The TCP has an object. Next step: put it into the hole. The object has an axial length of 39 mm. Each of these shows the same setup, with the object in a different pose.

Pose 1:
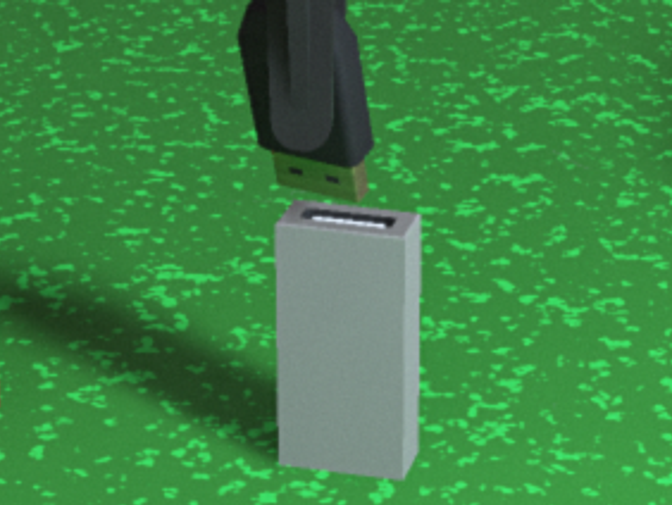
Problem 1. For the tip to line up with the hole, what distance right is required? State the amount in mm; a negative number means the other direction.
5

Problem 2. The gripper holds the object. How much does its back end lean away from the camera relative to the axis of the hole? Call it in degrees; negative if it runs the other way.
-14.9

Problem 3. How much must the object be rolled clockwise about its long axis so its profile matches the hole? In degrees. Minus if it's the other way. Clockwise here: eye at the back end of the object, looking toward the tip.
-13.7

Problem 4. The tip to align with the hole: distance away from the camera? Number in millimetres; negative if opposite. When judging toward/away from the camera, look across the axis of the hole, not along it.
5

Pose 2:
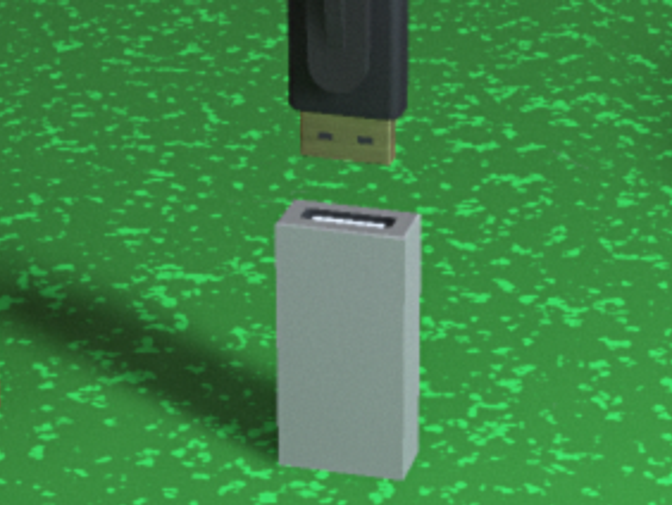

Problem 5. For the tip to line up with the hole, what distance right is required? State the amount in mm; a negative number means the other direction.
0

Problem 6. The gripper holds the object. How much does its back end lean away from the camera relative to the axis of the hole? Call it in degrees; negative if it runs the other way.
0.0

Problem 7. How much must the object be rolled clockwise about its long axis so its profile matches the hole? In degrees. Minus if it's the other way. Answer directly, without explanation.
0.0

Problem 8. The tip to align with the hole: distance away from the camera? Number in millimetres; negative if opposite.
0

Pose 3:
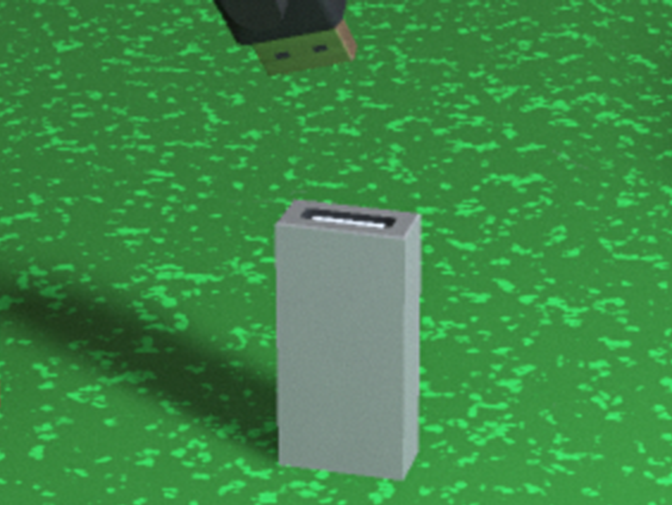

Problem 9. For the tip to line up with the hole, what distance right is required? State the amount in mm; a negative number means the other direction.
6

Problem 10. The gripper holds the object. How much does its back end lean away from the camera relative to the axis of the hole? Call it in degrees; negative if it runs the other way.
-18.5

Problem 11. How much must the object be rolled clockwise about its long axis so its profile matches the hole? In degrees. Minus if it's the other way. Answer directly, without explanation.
0.6

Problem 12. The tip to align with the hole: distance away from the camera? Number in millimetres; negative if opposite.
-2

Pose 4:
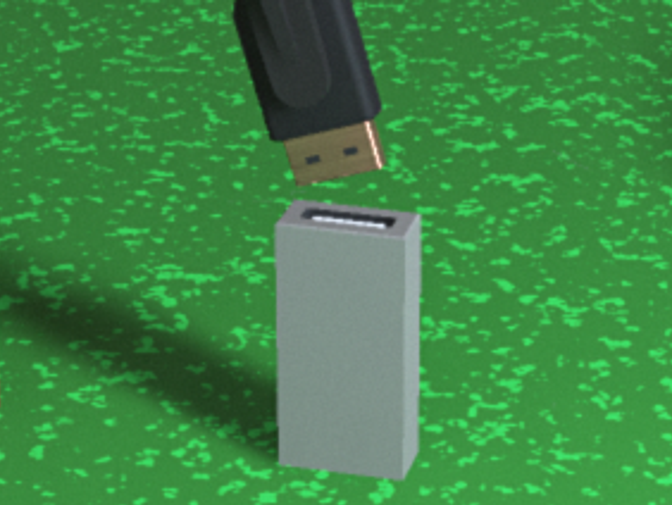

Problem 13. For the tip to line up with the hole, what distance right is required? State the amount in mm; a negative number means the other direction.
1

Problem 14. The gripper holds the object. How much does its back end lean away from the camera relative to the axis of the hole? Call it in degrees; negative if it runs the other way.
11.1

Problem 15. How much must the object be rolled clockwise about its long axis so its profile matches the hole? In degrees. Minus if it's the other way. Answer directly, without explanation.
1.5

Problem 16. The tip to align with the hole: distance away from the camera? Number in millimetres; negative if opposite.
-4

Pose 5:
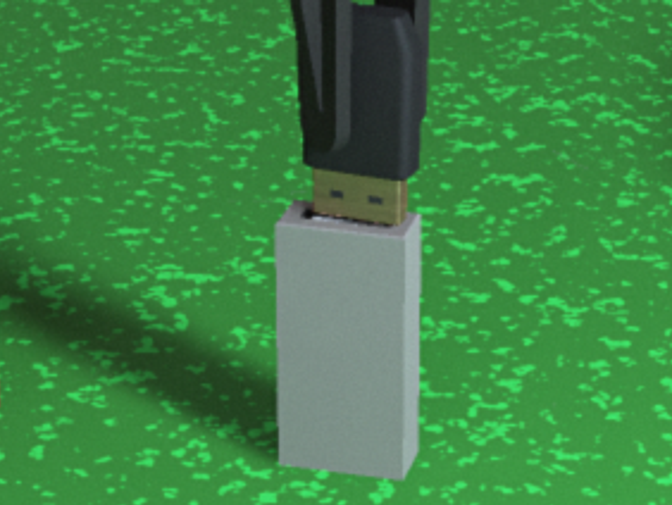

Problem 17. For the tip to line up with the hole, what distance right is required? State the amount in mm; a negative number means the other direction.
-2

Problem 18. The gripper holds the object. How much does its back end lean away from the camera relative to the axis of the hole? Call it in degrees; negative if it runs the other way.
2.8

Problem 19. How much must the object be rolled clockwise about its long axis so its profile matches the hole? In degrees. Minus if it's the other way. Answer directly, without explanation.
-6.0

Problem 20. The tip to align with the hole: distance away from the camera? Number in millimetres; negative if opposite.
1

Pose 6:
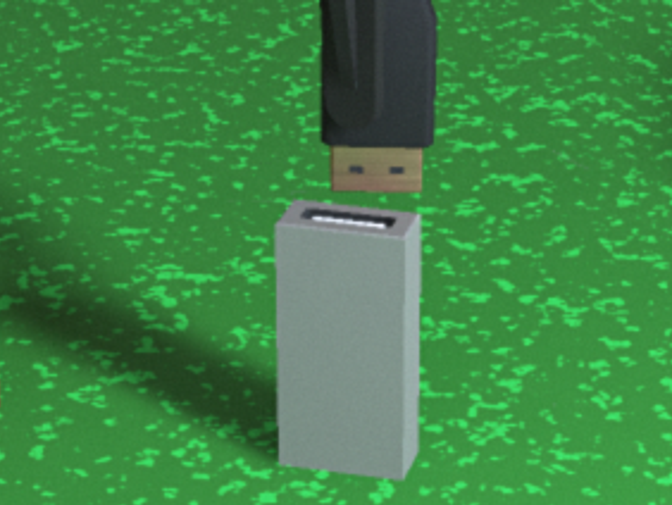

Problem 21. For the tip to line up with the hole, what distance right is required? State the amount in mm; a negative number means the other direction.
-5

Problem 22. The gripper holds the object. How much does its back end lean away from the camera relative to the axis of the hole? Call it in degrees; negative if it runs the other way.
3.8

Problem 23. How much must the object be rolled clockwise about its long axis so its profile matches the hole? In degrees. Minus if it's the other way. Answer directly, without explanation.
16.7

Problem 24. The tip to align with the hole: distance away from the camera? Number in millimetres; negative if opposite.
-9

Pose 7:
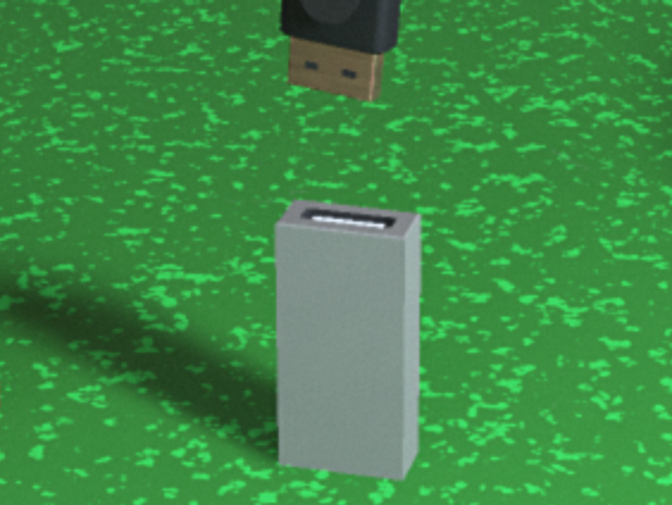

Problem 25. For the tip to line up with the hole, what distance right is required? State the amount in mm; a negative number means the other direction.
3

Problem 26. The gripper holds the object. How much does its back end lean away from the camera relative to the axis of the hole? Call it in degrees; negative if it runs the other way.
5.0

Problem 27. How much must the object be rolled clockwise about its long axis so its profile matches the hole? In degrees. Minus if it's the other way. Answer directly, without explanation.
-9.7

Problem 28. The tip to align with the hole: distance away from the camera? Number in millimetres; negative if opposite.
-4

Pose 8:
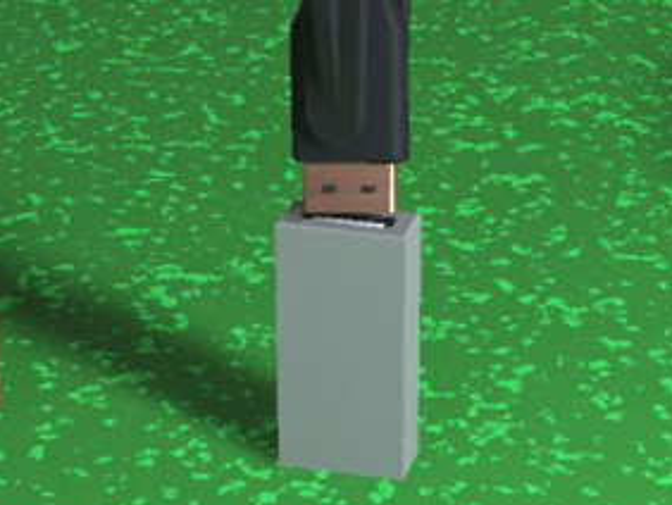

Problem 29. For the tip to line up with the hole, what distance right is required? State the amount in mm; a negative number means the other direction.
-1

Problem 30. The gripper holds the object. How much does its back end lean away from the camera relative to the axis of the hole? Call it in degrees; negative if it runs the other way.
19.2

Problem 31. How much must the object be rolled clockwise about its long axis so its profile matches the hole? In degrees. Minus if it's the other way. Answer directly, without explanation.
0.3

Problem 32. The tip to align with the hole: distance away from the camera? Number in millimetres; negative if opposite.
3
